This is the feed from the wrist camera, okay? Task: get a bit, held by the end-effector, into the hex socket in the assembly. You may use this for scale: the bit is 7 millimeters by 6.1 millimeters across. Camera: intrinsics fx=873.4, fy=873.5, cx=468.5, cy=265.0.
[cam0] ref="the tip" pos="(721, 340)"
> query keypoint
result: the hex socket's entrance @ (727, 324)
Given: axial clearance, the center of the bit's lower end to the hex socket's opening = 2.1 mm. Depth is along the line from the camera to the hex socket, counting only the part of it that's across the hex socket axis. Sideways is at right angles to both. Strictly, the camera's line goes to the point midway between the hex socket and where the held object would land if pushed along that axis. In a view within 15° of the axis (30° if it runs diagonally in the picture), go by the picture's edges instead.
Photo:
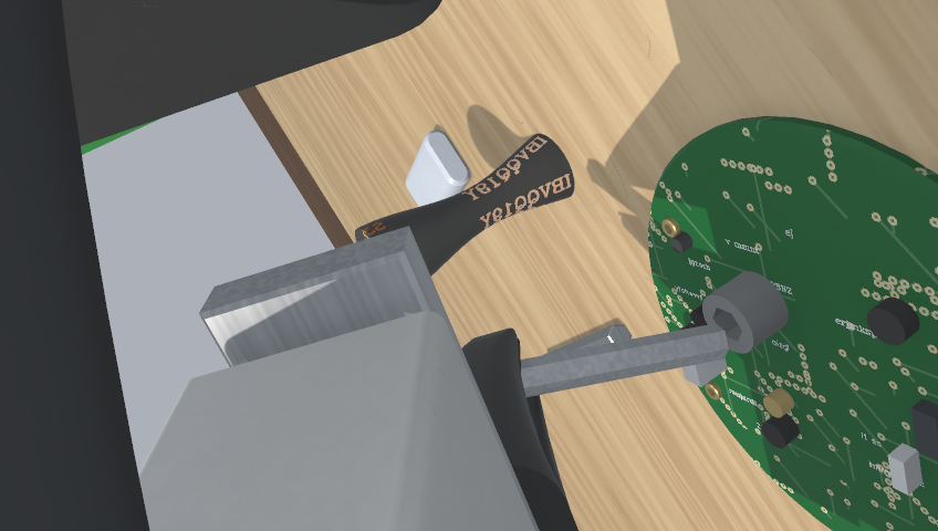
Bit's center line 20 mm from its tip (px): (625, 359)
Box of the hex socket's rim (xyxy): [713, 308, 741, 340]
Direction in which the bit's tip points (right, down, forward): [0.97, -0.16, 0.20]
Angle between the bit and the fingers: 74°
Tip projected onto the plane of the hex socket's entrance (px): (729, 335)
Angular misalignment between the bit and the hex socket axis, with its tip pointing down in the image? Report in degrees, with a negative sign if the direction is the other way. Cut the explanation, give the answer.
22
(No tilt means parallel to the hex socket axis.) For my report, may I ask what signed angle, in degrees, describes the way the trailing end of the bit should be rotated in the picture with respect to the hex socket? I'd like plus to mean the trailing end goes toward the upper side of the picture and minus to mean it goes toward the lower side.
-22°
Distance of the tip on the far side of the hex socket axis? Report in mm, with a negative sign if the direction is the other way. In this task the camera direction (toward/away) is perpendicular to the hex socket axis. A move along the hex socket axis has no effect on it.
2
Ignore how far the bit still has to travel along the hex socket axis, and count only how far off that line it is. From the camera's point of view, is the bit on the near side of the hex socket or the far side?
The far side.
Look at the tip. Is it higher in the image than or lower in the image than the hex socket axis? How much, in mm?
2 mm lower
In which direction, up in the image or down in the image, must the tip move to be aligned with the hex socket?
Up
